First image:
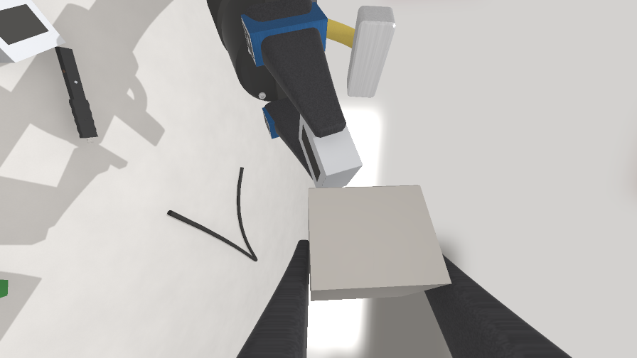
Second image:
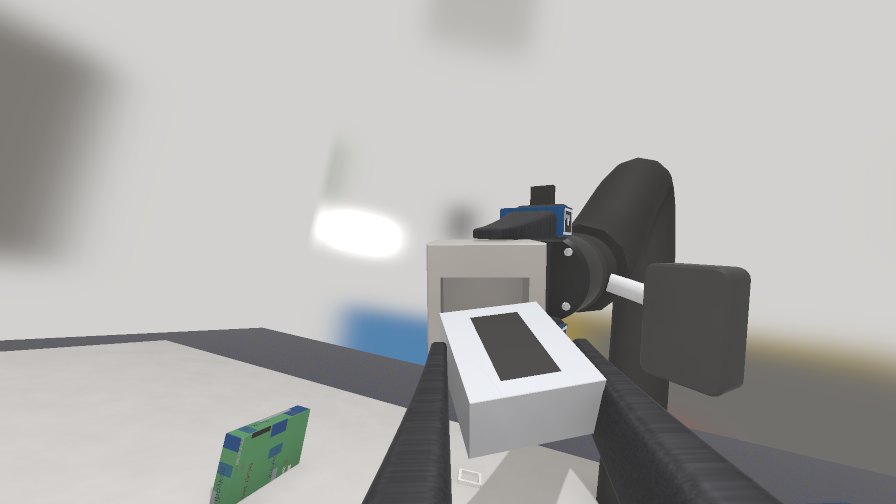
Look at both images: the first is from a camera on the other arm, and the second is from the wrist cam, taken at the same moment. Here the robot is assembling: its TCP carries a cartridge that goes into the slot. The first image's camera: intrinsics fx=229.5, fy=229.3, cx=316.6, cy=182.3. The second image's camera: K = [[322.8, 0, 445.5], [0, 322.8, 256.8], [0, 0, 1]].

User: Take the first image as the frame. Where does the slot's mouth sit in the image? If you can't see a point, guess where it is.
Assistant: [353, 210]
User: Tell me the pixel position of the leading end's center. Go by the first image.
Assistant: [337, 181]
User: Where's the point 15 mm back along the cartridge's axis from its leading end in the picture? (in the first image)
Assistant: [328, 156]
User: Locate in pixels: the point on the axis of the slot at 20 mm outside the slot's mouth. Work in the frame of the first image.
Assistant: [348, 176]
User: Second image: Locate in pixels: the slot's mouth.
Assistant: [484, 301]
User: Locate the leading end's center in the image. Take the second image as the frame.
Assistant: [488, 329]
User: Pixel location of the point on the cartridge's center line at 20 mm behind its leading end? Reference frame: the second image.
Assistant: [509, 368]
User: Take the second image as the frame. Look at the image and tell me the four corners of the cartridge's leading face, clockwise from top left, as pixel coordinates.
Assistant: [439, 313], [535, 301], [531, 344], [440, 357]
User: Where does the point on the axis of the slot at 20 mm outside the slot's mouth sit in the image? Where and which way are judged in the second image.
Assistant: [487, 314]
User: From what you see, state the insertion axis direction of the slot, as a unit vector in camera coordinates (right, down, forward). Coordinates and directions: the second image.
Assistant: [0.06, -0.10, 0.99]
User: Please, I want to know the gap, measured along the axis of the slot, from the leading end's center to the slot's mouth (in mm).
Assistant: 16.8
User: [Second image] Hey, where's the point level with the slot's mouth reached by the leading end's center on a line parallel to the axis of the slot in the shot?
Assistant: [485, 316]
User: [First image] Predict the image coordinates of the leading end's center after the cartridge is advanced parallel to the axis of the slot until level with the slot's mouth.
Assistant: [341, 210]
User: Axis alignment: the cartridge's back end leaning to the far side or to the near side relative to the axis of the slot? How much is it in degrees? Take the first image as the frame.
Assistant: 18.0 deg to the near side
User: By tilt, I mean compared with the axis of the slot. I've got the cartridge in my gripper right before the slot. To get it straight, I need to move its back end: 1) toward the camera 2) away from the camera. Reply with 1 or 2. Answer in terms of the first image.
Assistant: 2
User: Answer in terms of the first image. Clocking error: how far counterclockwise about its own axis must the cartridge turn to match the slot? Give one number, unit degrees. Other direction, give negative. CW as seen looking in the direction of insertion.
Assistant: -1.6
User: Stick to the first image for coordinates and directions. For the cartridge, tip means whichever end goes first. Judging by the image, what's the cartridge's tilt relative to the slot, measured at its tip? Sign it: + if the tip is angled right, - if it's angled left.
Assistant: 13.4°
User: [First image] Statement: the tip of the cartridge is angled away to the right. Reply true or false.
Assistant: true
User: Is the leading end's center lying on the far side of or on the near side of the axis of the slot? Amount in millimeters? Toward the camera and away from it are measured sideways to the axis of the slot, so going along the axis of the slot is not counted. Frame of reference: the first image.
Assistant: 1.5 mm to the near side
